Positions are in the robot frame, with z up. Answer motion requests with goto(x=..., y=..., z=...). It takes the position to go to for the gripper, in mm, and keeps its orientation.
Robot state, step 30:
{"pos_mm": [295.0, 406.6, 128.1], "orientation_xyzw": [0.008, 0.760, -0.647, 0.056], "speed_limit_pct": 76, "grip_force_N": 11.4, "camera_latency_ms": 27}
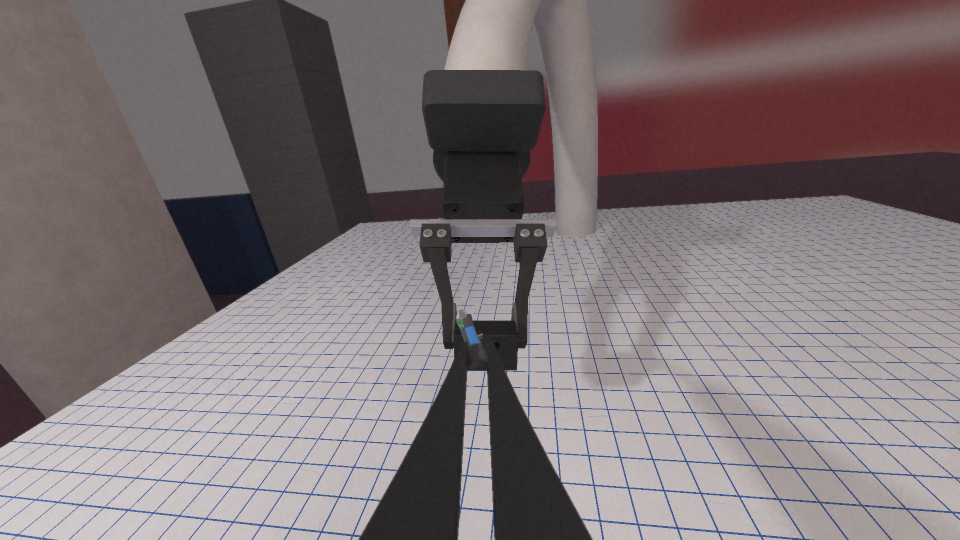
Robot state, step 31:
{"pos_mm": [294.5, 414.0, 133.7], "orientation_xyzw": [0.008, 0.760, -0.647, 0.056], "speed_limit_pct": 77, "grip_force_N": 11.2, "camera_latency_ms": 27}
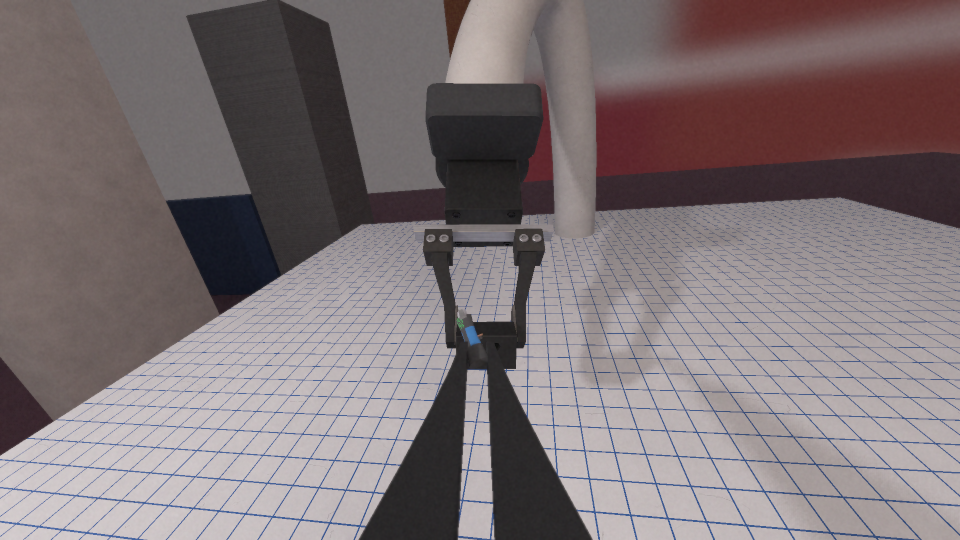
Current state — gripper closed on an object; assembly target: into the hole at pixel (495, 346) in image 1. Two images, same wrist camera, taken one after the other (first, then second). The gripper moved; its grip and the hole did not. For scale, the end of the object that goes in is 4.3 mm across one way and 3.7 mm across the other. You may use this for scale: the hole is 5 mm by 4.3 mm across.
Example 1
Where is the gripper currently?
[294.5, 414.0, 133.7]

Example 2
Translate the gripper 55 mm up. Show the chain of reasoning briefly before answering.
Now at [294.5, 414.0, 133.7]
Move by [0.0, 0.0, 55.0]
x: 294.5 + 0.0 = 294.5
y: 414.0 + 0.0 = 414.0
z: 133.7 + 55.0 = 188.7
Final answer: goto(x=294.5, y=414.0, z=188.7)
